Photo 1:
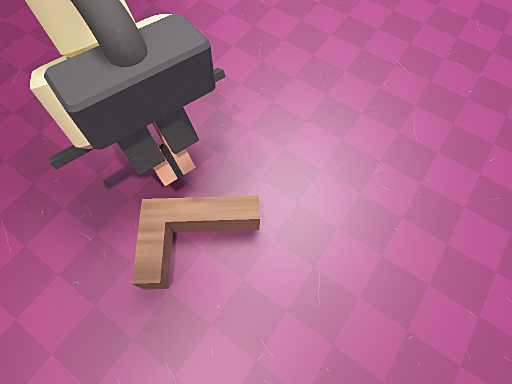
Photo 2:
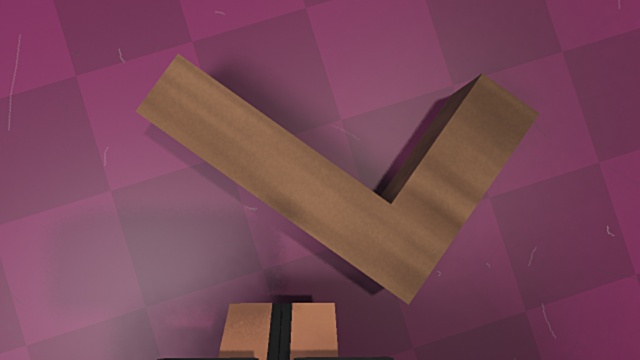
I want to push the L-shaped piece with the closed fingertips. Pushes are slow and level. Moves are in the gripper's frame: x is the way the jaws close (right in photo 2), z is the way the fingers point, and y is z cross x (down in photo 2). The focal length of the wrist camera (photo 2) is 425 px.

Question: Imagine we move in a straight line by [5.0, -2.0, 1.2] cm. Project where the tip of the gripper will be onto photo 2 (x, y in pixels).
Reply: [473, 225]

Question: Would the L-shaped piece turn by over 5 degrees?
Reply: Yes
